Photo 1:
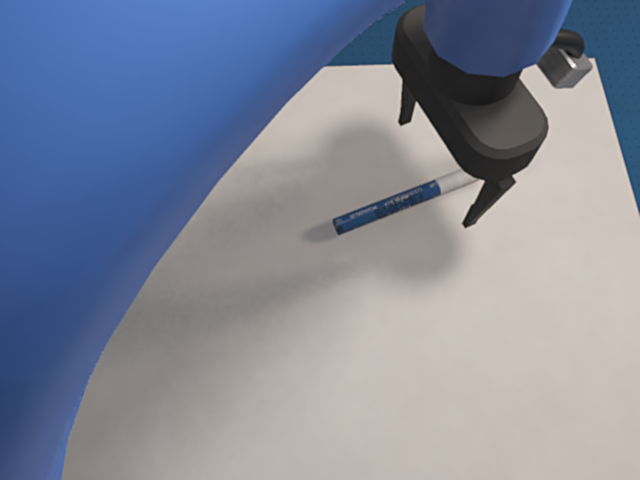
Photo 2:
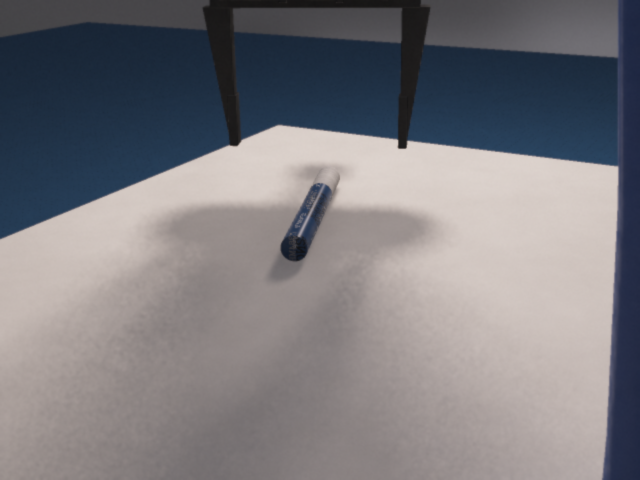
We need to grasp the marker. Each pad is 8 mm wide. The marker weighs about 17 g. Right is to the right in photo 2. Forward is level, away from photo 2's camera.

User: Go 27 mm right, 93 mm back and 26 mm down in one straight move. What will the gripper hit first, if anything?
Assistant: Nothing
